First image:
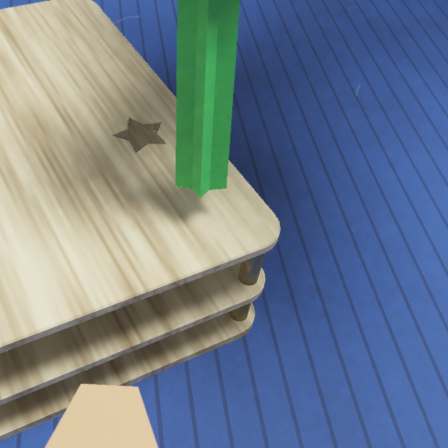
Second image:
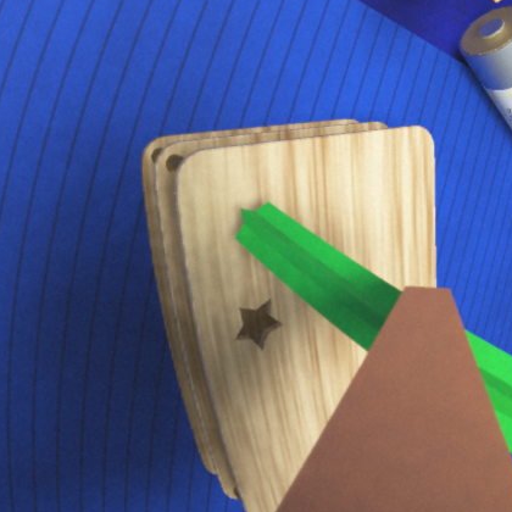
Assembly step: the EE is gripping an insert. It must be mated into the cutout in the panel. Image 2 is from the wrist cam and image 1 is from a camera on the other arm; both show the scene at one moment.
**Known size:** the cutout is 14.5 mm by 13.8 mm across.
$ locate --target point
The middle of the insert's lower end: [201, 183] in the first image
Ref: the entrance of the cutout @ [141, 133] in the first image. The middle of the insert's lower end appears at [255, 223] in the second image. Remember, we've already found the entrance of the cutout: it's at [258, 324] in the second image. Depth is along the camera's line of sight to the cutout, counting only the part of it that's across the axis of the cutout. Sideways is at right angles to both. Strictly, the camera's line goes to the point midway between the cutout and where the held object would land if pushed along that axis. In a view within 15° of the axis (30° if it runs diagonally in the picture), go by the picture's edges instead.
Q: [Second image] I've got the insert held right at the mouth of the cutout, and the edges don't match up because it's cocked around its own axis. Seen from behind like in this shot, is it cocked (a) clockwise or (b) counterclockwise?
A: b
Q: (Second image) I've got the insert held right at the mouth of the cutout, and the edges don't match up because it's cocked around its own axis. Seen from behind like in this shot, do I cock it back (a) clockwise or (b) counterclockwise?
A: a
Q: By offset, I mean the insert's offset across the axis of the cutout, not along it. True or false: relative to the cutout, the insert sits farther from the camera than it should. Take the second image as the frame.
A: False
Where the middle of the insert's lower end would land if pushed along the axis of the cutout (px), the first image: [197, 206]
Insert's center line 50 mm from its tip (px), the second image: [398, 332]
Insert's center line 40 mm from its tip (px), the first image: [208, 15]
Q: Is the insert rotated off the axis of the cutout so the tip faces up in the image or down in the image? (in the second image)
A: Up
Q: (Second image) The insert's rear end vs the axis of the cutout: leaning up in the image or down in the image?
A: Down
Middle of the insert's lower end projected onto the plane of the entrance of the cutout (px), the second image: [242, 217]
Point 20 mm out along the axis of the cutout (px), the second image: [298, 356]
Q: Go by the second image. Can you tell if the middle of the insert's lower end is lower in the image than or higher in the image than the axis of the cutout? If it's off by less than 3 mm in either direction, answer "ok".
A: Higher
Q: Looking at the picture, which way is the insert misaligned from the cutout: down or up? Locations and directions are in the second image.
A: Up
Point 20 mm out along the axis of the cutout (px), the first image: [145, 70]
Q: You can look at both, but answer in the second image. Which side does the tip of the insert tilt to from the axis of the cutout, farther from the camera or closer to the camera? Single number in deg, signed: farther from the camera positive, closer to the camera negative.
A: -6
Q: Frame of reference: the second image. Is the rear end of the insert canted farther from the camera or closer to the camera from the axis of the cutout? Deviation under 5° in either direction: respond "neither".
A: Farther
